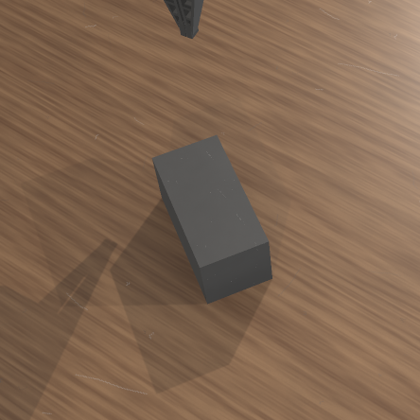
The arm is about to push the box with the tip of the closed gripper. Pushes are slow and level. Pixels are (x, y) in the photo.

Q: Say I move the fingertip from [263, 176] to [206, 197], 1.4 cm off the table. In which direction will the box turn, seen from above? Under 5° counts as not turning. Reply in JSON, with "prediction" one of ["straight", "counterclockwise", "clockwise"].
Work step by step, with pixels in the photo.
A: In the photo, it goes mostly left.
The center of mass is at [212, 218]. Projected to the push's height, it's at [213, 226].
The push's line passes above the center of mass.
Pushing left, above the center of mass, turns it counterclockwise.
Answer: {"prediction": "counterclockwise"}
